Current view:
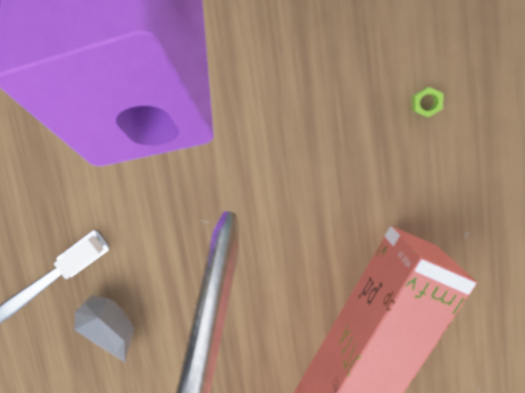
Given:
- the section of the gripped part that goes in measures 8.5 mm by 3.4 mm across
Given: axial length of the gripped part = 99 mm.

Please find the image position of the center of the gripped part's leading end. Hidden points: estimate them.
(231, 217)
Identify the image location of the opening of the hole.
(148, 127)
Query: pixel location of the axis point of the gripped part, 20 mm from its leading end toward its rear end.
(203, 346)
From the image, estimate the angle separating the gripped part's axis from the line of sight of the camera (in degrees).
70°
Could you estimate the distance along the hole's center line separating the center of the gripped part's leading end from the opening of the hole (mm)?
21.8 mm
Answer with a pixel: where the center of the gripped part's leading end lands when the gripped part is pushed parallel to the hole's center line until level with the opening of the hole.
(220, 95)
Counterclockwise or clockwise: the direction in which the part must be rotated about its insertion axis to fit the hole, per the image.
counterclockwise
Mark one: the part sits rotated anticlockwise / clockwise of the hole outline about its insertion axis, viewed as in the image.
clockwise
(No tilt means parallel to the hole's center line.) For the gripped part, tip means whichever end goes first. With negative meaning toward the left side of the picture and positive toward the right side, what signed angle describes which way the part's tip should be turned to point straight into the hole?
-16°
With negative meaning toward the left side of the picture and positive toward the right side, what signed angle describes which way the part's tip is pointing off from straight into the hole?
+16°
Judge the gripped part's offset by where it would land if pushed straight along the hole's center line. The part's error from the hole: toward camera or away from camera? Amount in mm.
Toward camera, 8.5 mm.
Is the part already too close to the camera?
Yes
